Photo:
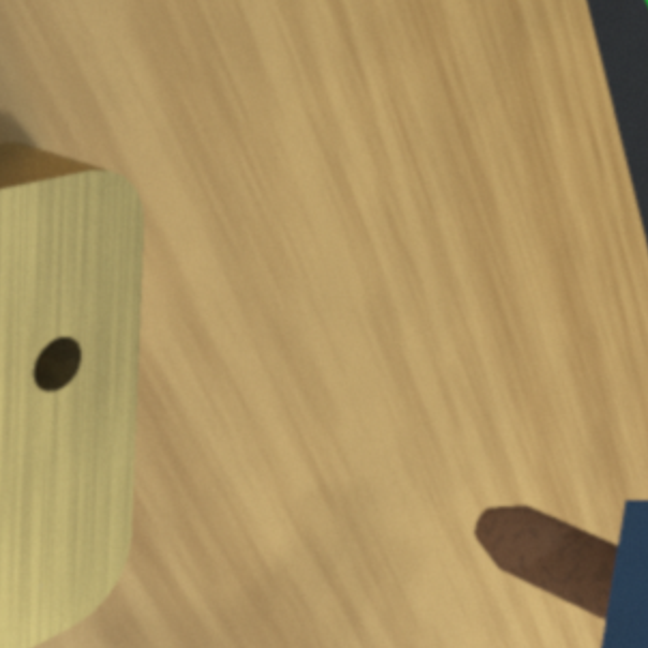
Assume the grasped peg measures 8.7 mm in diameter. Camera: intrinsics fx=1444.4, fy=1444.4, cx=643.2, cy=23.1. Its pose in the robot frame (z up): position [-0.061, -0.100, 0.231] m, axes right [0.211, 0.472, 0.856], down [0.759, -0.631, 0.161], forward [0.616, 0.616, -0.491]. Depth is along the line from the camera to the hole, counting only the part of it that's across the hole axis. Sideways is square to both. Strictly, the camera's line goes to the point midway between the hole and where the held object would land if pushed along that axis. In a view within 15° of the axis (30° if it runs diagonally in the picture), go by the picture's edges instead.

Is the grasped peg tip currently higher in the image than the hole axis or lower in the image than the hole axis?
Higher
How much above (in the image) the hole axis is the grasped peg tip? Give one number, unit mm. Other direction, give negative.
2.3
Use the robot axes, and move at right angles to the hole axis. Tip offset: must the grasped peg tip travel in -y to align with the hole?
Yes
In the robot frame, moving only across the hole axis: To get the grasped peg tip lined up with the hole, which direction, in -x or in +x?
-x
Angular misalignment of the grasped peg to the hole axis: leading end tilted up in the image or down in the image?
Up
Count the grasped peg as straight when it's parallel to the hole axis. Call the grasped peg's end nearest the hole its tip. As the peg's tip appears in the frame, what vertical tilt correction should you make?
Tip tilted down
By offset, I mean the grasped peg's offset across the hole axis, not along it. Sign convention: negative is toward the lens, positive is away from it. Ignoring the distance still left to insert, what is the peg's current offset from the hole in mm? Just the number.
2.7
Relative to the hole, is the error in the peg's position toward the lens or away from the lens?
Away from the lens
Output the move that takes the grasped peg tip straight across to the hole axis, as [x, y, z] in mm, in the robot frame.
[-1.7, -3.2, 0.0]
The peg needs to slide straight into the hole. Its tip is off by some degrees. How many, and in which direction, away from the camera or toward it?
5.9 degrees, away from the camera.
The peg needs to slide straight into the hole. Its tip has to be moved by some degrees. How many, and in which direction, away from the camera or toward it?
5.9 degrees, toward the camera.
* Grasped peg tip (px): (486, 524)
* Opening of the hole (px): (57, 364)
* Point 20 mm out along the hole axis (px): (143, 400)
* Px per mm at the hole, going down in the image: 6.7
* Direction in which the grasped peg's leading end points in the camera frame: [-0.80, -0.14, 0.58]
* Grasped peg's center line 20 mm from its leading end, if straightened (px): (612, 576)
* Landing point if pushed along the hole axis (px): (76, 355)
